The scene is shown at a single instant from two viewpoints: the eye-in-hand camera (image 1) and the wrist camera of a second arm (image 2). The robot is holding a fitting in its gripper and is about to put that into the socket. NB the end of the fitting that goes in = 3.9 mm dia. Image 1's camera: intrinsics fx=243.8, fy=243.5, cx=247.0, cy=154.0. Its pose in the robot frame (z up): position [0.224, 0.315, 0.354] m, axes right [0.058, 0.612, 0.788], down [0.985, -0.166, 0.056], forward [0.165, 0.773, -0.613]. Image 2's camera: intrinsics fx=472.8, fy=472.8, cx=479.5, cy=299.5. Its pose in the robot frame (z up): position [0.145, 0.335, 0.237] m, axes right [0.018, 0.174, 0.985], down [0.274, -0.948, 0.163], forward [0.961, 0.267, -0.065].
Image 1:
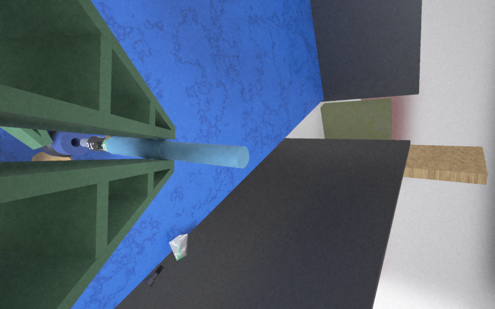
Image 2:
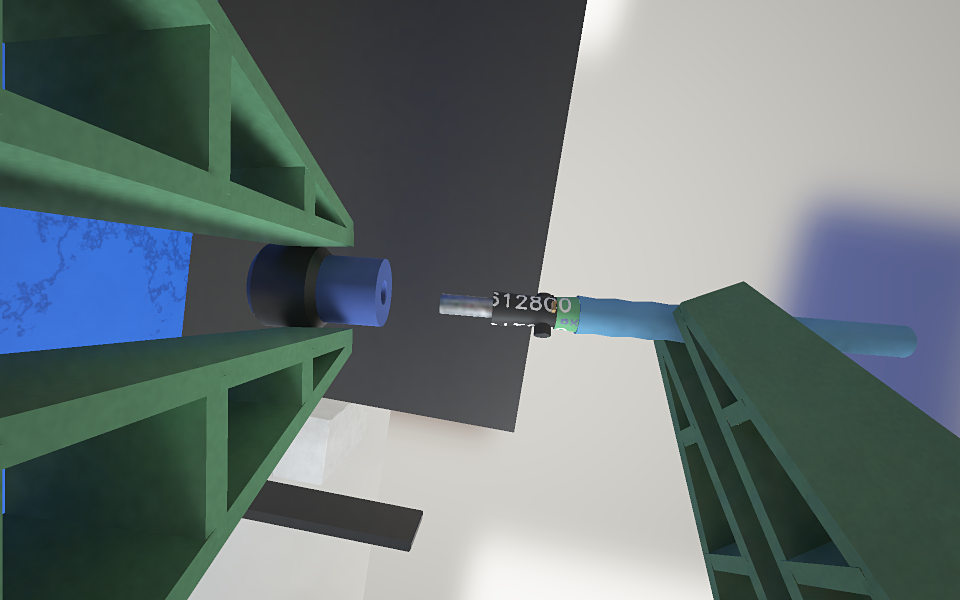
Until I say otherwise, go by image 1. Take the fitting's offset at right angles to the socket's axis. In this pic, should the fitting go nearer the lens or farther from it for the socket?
Farther
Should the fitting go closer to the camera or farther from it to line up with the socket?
Farther
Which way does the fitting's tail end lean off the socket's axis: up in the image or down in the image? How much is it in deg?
1° down
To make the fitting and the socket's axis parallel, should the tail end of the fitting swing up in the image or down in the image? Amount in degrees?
1° up
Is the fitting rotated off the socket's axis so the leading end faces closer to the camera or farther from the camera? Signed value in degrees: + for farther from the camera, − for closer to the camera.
0
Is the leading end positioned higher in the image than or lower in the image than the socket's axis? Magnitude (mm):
0.1 mm higher
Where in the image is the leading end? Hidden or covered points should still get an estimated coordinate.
[84, 142]
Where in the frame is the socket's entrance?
[76, 142]
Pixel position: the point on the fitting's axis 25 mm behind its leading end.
[113, 145]
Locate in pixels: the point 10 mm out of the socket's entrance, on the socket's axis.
[86, 142]
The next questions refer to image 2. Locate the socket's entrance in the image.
[384, 292]
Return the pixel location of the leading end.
[440, 303]
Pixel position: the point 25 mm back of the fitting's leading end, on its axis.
[568, 314]
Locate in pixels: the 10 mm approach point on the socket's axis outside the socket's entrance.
[434, 296]
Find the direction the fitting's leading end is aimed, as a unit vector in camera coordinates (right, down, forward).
[-1.00, -0.08, 0.01]
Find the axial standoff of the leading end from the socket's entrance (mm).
11.4
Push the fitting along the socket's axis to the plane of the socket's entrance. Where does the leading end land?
[382, 299]
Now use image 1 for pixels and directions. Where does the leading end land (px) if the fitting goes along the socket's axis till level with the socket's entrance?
[73, 142]
